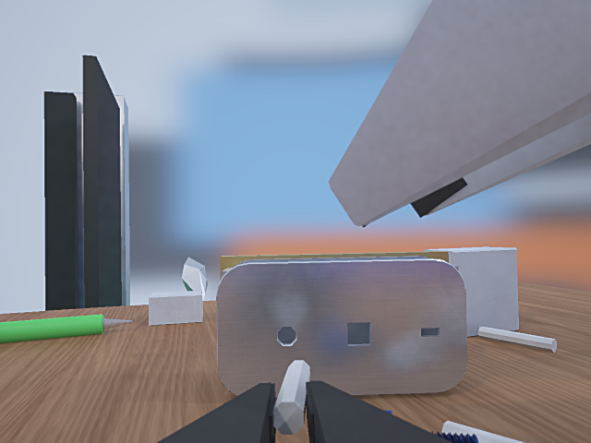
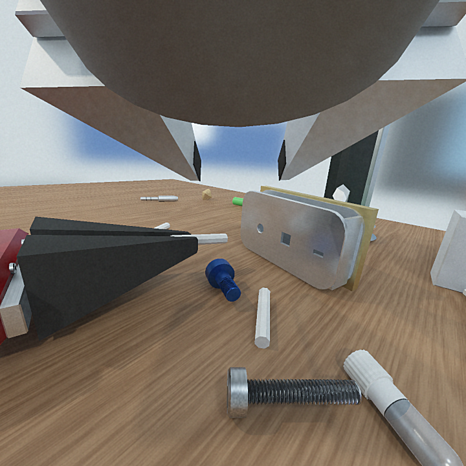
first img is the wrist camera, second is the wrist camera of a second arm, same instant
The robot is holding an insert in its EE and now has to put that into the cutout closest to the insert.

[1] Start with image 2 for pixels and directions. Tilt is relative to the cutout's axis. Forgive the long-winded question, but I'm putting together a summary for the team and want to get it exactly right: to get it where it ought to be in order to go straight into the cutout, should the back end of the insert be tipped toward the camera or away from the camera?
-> Toward
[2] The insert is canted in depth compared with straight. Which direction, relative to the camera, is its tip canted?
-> Toward the camera
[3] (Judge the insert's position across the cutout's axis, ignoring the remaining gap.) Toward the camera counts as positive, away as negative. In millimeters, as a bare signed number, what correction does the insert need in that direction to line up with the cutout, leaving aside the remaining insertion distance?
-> -3
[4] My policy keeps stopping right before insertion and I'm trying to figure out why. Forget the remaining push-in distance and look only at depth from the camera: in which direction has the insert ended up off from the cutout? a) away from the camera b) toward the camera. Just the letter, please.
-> b
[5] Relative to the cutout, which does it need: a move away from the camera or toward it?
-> away
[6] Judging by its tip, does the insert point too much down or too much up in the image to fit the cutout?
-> down
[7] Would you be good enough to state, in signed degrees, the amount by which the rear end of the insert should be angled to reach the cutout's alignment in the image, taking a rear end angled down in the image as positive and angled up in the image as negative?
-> +7°
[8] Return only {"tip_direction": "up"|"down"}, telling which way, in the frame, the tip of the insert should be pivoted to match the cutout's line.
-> {"tip_direction": "up"}
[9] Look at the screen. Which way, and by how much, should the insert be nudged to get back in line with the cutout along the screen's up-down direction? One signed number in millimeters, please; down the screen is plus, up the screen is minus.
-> -3 mm
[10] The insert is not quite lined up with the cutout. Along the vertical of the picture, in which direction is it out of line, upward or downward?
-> Downward
